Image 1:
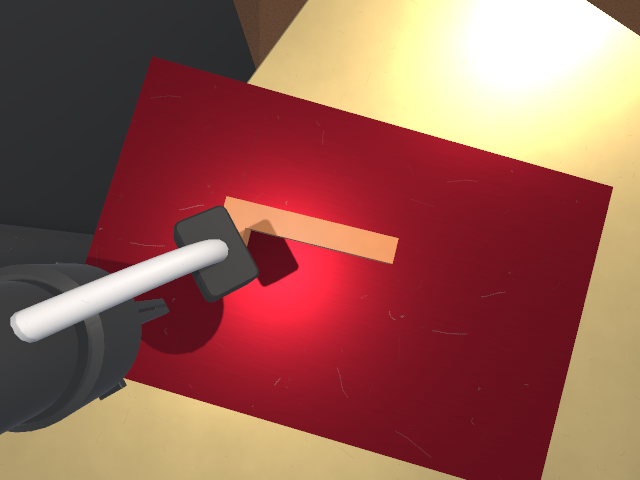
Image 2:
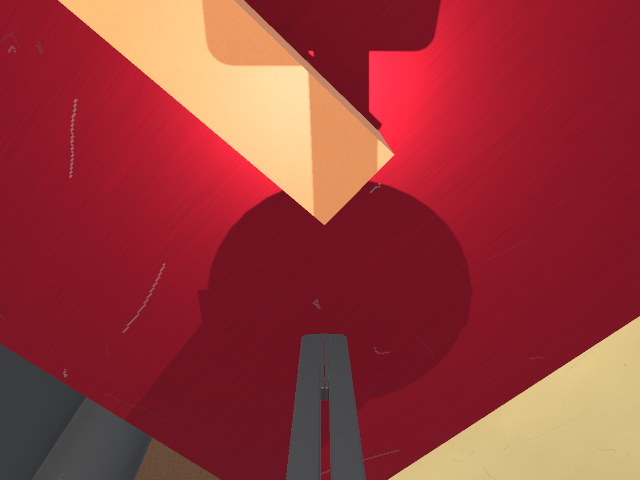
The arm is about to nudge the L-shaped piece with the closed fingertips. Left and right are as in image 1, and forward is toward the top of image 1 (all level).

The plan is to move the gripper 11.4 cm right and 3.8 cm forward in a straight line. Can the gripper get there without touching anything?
No
